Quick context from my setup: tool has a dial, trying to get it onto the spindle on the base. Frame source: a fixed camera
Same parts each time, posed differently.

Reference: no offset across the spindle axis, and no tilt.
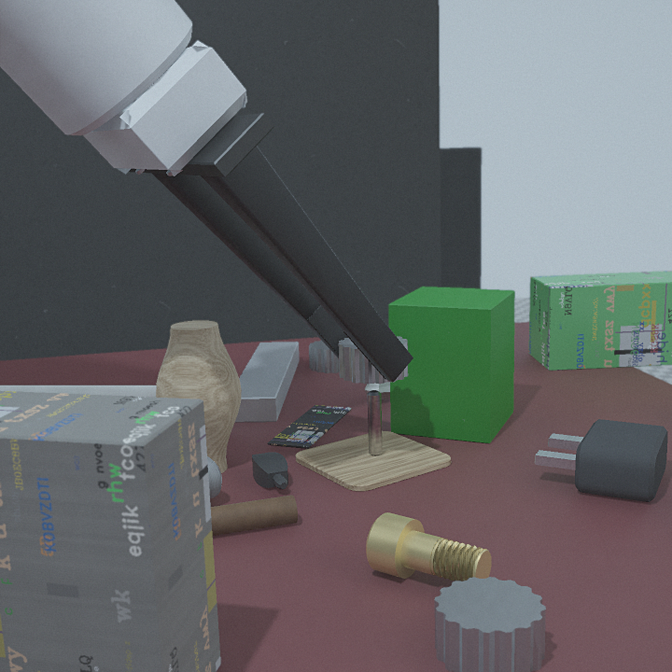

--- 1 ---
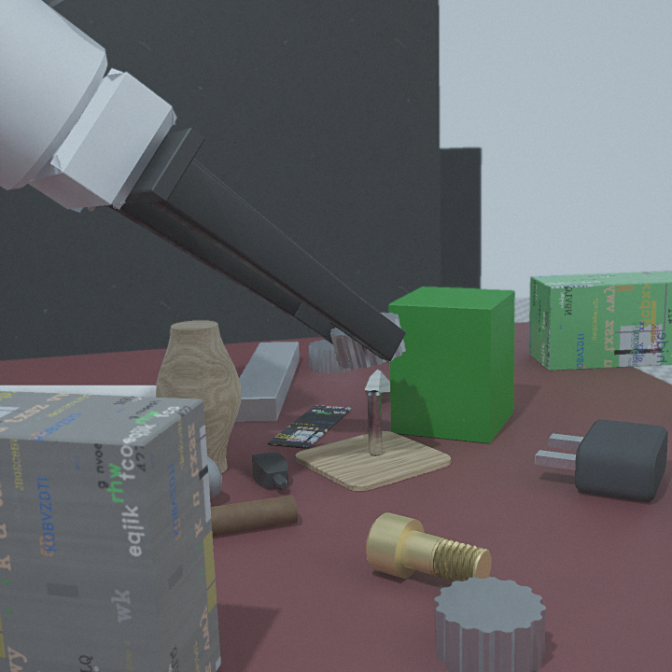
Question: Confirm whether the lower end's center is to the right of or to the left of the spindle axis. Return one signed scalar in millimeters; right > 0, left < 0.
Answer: -0.5

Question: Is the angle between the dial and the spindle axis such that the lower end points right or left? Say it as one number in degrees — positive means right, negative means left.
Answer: 12

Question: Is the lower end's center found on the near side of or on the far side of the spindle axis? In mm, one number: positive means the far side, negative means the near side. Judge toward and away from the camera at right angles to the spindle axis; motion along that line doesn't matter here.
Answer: -3.4

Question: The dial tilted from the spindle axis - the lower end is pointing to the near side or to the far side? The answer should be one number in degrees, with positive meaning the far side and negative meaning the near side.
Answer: 3

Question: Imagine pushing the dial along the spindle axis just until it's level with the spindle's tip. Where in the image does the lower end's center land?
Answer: [373, 393]

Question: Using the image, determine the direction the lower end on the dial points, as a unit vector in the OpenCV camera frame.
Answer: [0.24, 0.94, 0.25]

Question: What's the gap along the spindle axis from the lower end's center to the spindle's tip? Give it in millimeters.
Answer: 16.2 mm

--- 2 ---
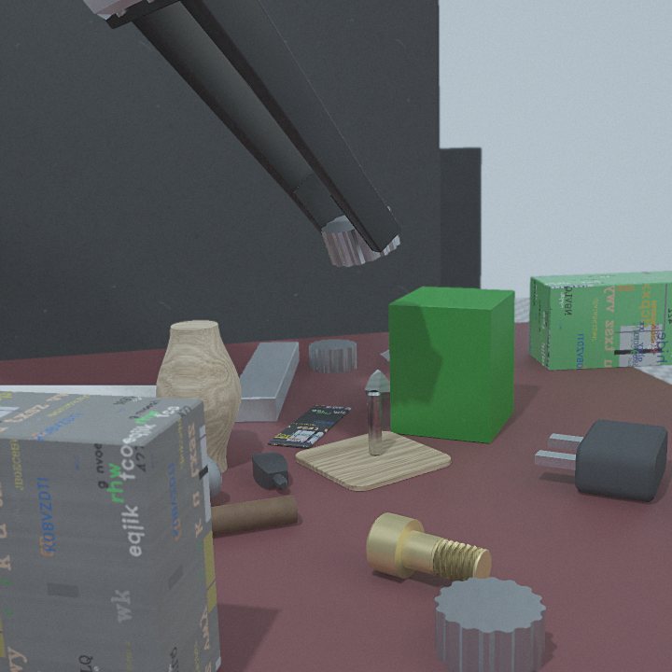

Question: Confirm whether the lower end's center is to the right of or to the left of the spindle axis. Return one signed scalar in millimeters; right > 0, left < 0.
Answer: -2.0

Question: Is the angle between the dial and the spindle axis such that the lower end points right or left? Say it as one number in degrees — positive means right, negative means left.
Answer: 16

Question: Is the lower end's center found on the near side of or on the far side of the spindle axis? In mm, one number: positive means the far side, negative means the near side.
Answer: -2.3

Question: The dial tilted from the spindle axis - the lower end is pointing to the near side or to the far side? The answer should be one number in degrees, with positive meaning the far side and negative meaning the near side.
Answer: 10

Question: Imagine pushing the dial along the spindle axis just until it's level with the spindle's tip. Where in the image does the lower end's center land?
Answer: [369, 393]

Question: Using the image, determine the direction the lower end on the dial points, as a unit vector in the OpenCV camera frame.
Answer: [0.32, 0.88, 0.35]

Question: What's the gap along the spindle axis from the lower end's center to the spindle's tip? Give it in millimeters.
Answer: 59.7 mm

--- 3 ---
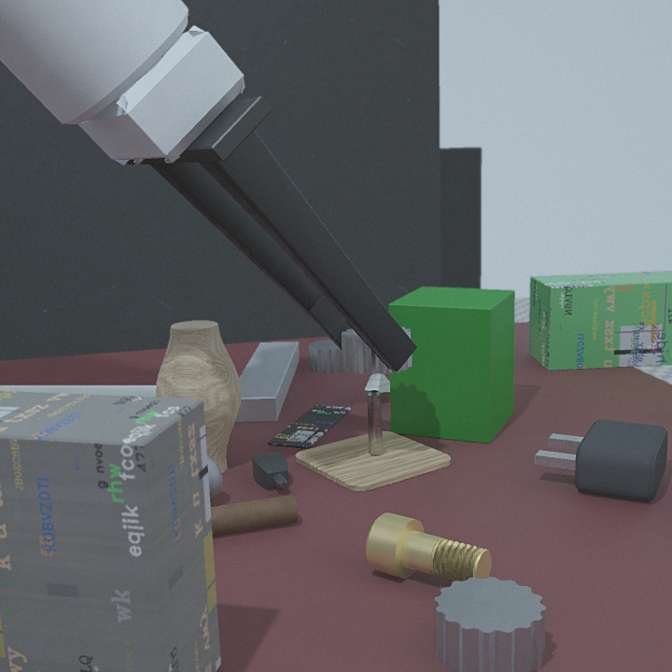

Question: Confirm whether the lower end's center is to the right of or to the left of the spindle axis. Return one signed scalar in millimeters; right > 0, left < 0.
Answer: 1.7

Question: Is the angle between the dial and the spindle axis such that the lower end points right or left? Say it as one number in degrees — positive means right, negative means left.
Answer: 1

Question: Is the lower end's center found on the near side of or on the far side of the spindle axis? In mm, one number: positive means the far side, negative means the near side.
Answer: -3.0

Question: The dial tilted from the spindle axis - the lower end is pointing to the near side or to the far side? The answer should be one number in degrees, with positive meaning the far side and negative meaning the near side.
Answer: -1

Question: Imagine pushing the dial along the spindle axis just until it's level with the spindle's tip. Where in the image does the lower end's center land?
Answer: [378, 393]

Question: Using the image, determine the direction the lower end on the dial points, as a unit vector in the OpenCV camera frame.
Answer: [0.05, 0.98, 0.20]

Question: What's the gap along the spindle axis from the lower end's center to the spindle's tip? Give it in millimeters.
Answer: 11.9 mm

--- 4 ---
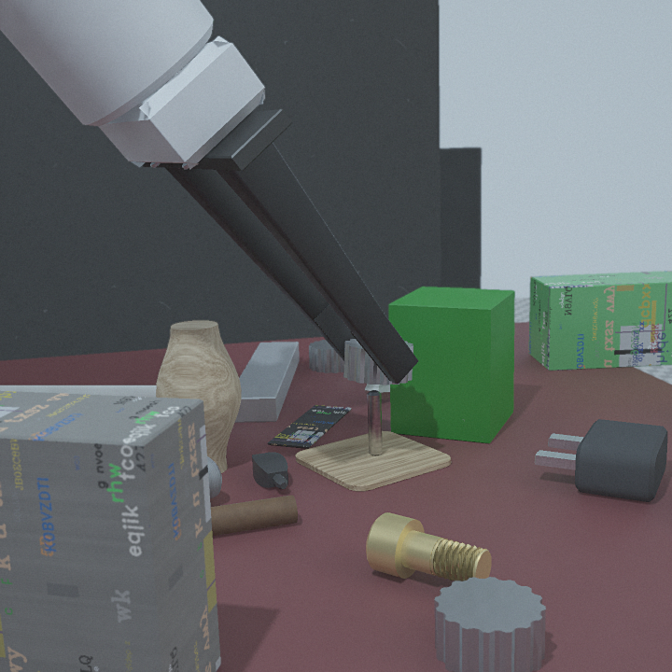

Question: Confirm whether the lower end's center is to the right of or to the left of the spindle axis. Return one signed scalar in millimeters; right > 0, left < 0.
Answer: 1.6

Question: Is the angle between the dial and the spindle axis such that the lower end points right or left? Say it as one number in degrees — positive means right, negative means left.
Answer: -4

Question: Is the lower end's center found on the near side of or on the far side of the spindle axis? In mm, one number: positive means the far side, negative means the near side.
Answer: 1.1

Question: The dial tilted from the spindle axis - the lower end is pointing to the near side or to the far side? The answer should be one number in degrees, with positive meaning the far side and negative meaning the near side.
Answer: -2

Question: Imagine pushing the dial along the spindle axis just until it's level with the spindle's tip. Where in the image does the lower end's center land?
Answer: [377, 390]

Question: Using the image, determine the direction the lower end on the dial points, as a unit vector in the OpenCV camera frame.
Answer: [-0.03, 0.98, 0.18]

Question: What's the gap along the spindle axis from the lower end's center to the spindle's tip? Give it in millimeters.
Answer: 6.0 mm

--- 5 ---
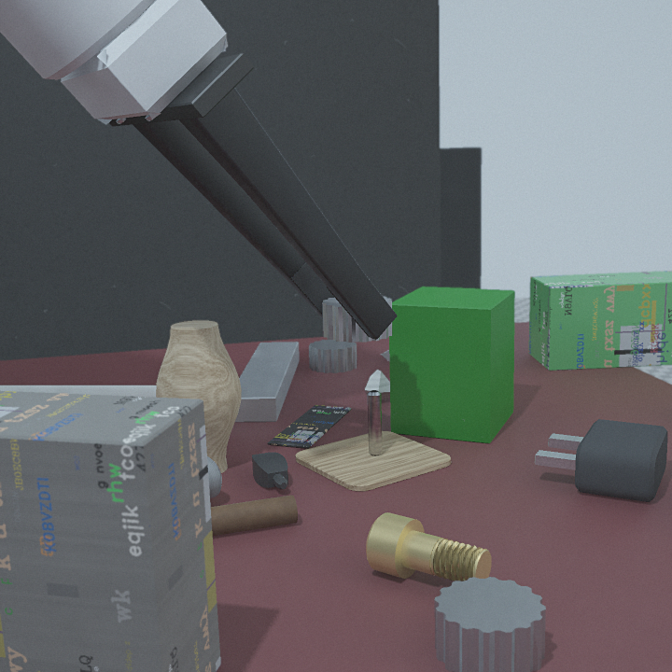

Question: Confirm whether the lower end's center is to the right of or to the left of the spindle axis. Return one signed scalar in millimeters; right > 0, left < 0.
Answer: -6.2

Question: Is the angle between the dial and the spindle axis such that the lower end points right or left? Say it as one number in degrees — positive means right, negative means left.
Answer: 0

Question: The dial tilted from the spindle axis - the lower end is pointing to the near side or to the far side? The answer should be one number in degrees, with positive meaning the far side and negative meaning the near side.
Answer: 0

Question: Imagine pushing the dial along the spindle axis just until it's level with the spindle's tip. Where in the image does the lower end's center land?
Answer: [359, 391]

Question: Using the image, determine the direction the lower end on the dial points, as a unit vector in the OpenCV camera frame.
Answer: [0.03, 0.98, 0.22]

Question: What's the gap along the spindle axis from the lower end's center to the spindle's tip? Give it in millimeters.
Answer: 24.9 mm

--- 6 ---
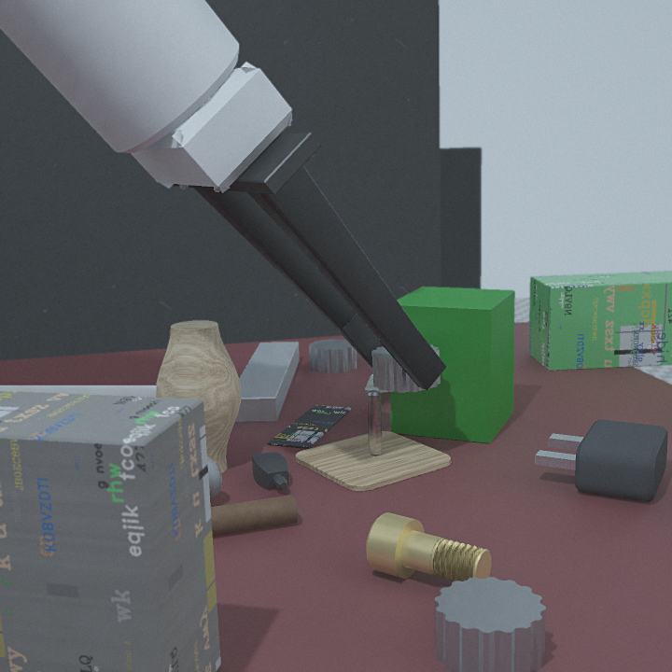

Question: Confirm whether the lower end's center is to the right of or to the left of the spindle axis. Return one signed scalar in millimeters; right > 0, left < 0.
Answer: 14.1

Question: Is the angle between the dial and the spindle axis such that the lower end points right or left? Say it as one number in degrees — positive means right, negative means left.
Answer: 2

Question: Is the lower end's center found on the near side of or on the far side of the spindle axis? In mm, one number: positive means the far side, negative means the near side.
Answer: 9.3

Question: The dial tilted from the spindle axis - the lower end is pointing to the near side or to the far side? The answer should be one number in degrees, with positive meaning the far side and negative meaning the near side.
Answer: 1

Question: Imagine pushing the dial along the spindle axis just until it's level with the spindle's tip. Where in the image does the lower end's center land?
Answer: [406, 384]

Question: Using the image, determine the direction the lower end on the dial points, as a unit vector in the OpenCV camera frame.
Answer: [0.06, 0.97, 0.23]

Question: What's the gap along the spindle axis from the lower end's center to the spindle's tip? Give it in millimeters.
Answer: 0.9 mm

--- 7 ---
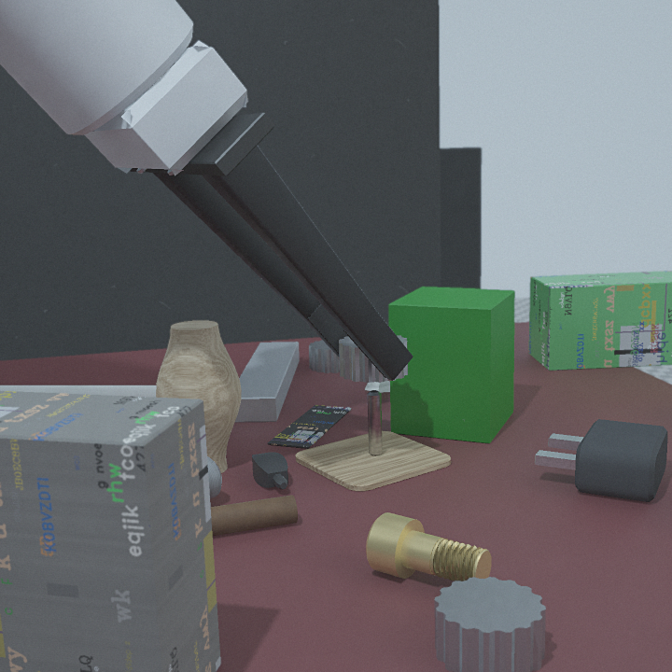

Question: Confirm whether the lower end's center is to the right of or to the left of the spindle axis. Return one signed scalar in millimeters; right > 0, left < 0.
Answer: 0.0

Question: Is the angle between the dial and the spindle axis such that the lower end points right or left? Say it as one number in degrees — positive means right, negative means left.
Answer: 0

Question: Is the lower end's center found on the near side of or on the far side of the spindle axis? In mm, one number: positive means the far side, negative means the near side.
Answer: 1.6

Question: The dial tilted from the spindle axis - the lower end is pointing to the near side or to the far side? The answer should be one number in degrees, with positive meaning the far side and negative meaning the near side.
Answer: 0

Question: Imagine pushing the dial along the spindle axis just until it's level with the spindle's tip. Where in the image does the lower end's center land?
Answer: [374, 390]

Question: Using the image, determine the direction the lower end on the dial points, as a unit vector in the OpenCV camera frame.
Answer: [0.03, 0.98, 0.22]

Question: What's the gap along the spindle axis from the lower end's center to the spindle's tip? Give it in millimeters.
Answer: 7.4 mm
